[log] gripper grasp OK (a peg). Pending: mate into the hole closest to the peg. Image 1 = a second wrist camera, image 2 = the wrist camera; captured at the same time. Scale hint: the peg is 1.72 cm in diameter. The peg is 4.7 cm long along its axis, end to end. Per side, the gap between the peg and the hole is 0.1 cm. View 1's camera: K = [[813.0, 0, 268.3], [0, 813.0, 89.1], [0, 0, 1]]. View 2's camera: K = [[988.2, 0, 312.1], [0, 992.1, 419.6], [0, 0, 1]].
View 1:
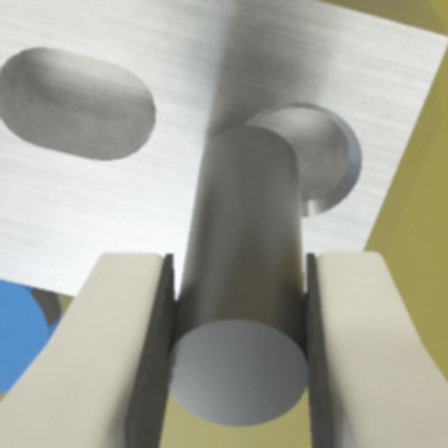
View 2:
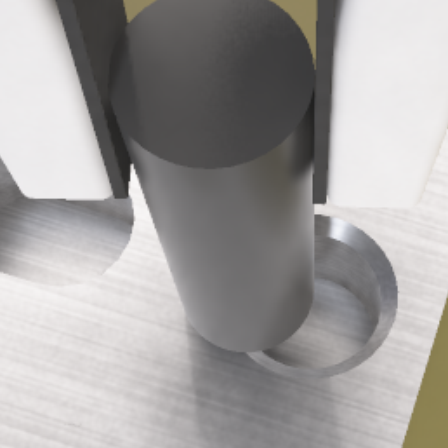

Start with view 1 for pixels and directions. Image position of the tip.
(249, 169)
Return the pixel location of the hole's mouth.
(296, 162)
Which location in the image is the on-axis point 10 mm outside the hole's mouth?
(297, 192)
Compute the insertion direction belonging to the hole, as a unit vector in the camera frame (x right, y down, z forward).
[0.00, -0.42, 0.91]
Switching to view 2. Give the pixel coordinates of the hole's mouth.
(309, 294)
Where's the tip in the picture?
(247, 288)
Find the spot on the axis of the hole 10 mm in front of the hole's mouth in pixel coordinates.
(310, 262)
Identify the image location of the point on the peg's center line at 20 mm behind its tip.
(235, 220)
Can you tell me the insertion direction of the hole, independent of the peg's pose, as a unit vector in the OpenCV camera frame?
[-0.01, 0.27, 0.96]
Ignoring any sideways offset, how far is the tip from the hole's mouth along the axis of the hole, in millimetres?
2.0 mm
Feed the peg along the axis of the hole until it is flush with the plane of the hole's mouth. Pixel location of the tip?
(248, 294)
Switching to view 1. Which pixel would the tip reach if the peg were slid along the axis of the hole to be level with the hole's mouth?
(249, 163)
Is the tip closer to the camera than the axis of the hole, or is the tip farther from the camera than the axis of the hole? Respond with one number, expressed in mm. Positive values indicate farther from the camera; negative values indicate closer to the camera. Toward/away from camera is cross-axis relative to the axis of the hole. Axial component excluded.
+0.2
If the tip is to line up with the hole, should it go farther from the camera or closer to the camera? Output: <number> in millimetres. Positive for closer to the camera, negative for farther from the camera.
+0.2
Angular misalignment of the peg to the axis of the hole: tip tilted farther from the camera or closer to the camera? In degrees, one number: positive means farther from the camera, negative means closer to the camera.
-1
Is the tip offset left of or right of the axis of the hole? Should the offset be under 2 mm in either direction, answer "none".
Left
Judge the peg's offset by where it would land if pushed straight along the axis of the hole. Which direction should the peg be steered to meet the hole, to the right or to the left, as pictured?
It should be steered to the right.
